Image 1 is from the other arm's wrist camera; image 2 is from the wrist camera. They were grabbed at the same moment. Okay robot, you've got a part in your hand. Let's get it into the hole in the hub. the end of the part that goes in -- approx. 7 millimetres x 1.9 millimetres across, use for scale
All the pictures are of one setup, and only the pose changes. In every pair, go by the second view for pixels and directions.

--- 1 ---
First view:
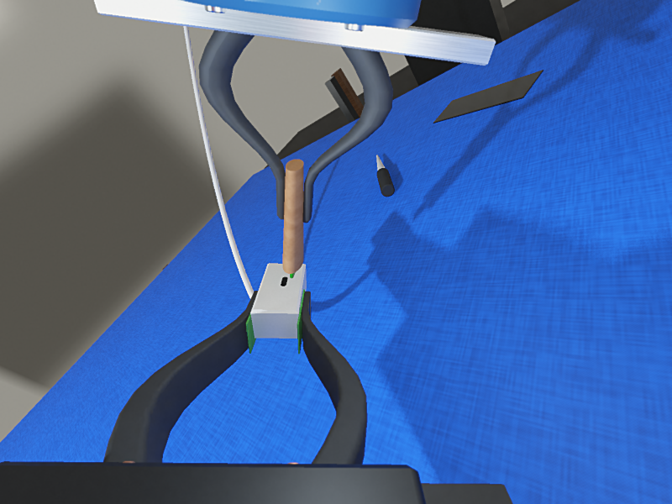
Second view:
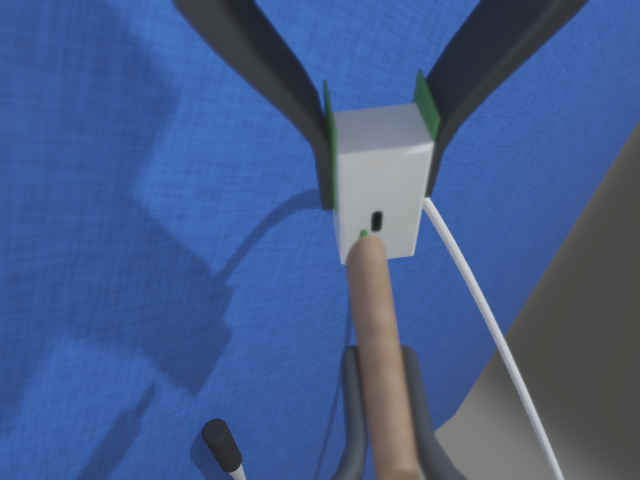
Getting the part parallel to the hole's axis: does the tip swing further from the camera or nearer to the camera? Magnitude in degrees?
nearer, 9°
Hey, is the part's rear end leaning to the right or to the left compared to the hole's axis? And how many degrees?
left, 3°
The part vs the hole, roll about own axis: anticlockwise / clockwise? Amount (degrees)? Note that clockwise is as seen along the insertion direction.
clockwise, 9°
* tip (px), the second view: (362, 239)
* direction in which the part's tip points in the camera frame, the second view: [-0.03, -0.67, 0.74]

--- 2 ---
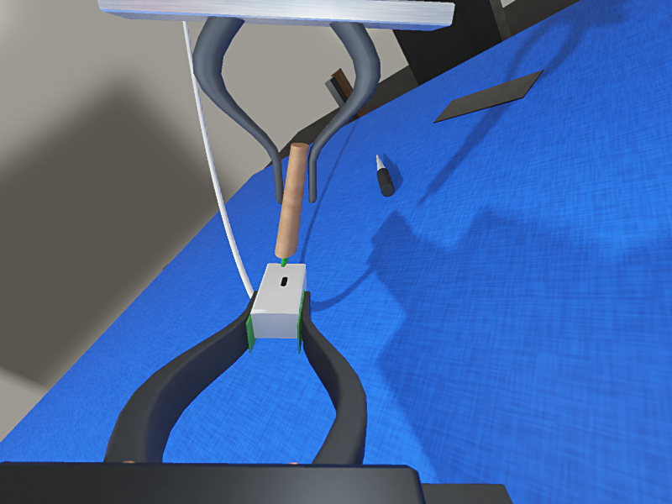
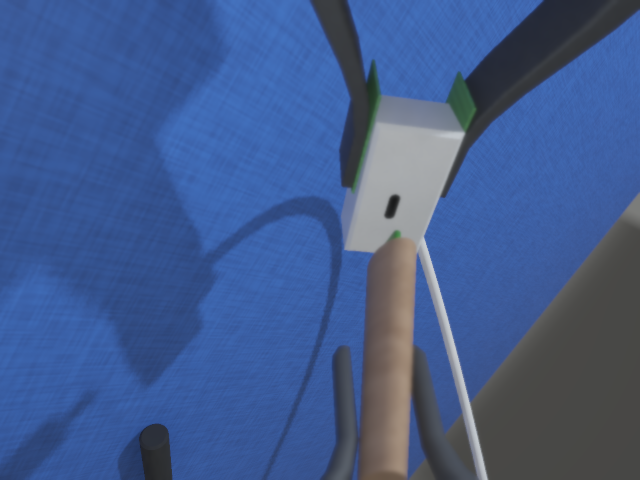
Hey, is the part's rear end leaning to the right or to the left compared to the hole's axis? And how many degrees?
left, 10°
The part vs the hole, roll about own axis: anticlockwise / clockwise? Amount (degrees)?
clockwise, 14°
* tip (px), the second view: (392, 239)
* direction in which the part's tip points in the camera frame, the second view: [0.15, -0.67, 0.73]
